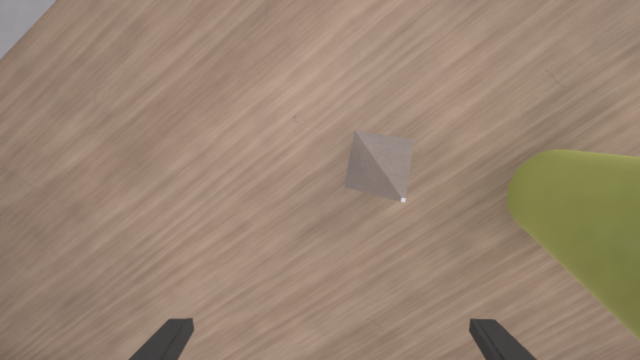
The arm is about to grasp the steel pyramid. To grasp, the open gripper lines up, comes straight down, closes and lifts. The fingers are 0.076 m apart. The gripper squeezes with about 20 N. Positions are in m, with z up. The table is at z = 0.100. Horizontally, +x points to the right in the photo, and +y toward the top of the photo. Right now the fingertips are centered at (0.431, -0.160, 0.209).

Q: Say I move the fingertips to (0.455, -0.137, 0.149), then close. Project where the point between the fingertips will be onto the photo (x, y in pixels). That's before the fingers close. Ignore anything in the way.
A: (384, 183)

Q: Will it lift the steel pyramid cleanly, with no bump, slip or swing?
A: Yes

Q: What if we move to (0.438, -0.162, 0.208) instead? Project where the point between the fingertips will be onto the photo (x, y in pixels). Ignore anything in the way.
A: (352, 325)
